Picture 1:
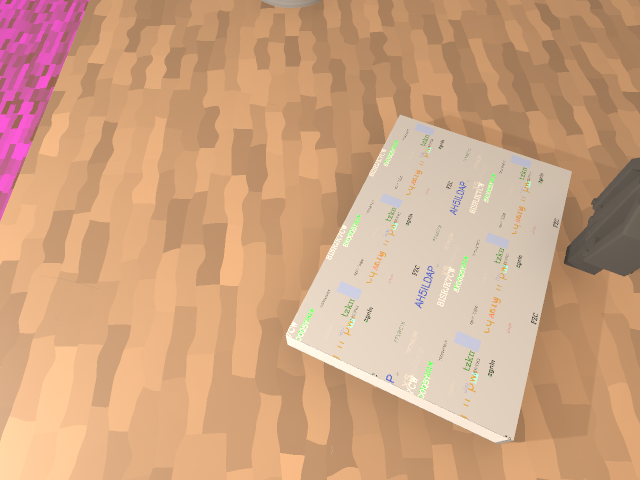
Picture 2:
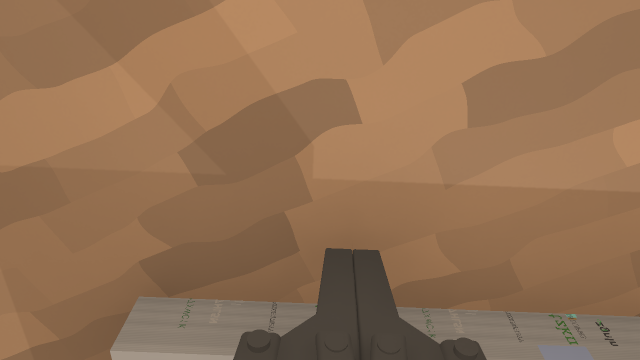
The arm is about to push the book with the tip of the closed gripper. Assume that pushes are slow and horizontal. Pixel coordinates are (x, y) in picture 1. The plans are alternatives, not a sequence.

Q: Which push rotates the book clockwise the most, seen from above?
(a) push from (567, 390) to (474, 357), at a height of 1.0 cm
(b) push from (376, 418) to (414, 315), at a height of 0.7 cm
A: (a)

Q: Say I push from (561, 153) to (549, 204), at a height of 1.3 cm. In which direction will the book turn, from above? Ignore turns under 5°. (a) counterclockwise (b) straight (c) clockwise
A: c

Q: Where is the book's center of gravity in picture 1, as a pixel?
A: (440, 251)

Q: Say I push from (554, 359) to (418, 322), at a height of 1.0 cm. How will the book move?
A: It slides, and turns clockwise by about 30° (seen from above).

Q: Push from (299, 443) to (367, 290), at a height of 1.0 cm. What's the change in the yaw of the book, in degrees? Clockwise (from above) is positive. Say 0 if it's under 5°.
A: 8

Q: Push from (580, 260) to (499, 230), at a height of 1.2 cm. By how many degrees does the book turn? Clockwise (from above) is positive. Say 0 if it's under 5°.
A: -12

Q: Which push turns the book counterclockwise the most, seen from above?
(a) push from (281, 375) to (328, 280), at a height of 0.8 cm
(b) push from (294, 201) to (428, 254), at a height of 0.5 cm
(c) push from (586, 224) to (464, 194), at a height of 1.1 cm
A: (c)

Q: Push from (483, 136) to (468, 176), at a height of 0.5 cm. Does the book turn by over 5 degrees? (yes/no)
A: no

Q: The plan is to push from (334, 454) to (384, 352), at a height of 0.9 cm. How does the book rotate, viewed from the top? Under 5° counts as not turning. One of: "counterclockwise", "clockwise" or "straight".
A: straight

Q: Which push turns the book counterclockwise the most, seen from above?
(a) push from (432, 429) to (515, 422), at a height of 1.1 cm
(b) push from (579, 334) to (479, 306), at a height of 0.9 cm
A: (a)
